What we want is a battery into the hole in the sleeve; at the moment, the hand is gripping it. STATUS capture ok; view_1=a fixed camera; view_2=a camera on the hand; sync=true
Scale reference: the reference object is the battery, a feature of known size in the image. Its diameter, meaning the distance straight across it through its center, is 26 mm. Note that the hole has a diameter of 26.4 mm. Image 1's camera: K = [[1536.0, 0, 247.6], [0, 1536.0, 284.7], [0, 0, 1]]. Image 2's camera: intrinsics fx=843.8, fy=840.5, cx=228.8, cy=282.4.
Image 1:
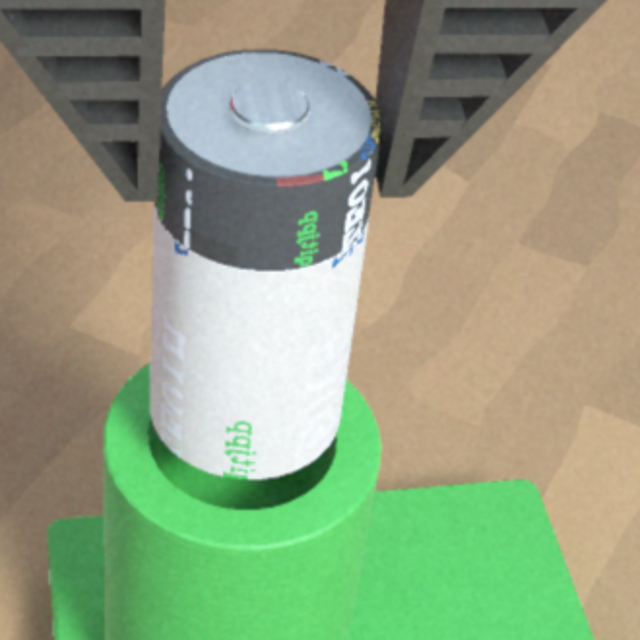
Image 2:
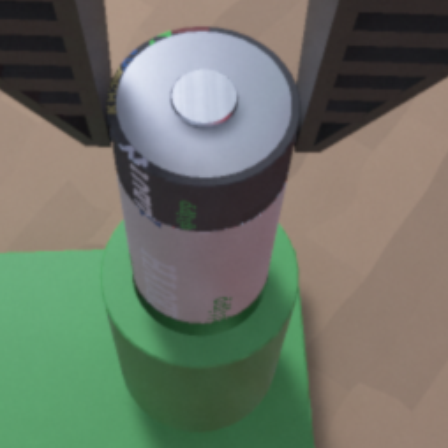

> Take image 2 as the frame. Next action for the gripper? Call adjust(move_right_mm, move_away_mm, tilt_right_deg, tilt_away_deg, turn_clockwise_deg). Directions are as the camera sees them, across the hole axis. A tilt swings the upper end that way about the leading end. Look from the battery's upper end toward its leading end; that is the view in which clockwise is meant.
adjust(0.0, -0.1, 0, 0, 0)
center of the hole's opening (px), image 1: (242, 435)
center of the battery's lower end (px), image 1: (245, 407)
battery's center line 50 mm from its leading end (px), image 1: (269, 111)
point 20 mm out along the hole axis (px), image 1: (251, 333)
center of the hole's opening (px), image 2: (200, 272)
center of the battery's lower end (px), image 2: (200, 259)
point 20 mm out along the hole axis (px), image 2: (201, 225)
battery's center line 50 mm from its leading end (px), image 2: (204, 101)
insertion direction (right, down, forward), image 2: [-0.04, 0.40, 0.92]
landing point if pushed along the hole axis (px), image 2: (200, 272)
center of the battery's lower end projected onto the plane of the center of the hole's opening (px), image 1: (242, 436)
